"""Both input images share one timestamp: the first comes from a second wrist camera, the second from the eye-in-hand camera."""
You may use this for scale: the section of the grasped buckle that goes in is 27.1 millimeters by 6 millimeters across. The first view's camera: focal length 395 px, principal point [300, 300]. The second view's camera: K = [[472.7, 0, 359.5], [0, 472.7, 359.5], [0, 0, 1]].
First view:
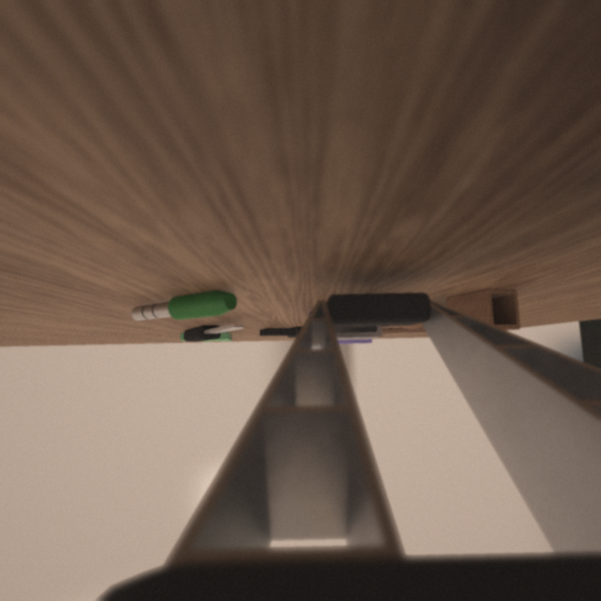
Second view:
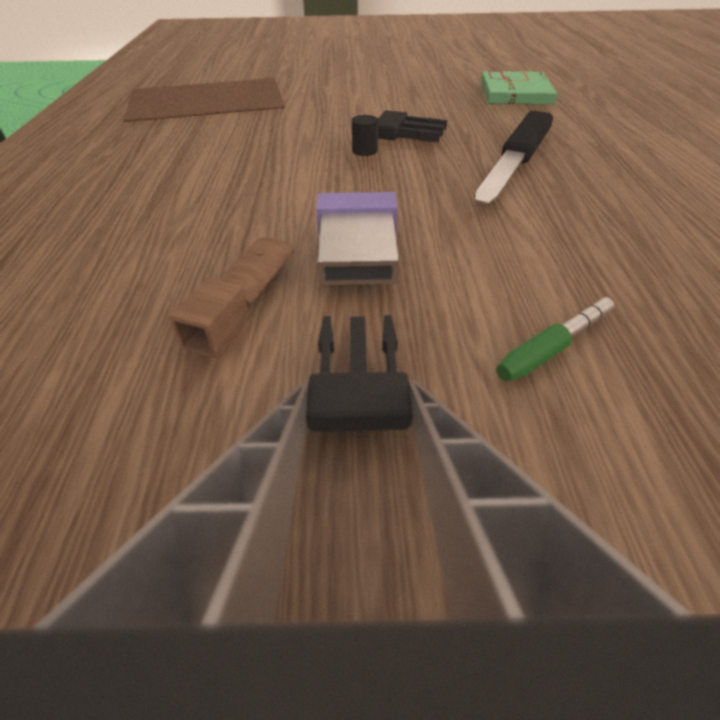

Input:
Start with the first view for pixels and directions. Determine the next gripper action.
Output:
Move the grasped buckle 0.6 mm left. Then guide it straight in.
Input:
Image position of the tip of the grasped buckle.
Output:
[358, 320]
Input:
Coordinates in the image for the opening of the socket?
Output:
[348, 325]
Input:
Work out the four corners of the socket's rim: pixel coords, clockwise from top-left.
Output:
[319, 319], [376, 318], [377, 332], [320, 333]
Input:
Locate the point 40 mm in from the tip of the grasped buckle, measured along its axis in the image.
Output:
[376, 309]
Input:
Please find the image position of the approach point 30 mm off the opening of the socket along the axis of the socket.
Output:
[357, 320]
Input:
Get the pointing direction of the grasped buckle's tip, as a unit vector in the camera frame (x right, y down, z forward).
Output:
[0.00, 0.13, 0.99]
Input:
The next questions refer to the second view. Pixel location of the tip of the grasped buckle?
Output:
[357, 321]
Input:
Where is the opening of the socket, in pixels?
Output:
[358, 273]
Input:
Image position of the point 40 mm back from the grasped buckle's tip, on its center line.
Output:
[359, 409]
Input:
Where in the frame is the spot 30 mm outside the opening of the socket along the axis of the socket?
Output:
[359, 322]
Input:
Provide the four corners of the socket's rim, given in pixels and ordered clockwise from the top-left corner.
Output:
[323, 266], [393, 265], [392, 279], [324, 280]
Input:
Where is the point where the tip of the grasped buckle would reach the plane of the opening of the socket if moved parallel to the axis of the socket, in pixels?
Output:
[356, 273]
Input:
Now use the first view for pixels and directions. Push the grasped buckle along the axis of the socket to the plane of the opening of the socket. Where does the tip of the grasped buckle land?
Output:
[349, 324]
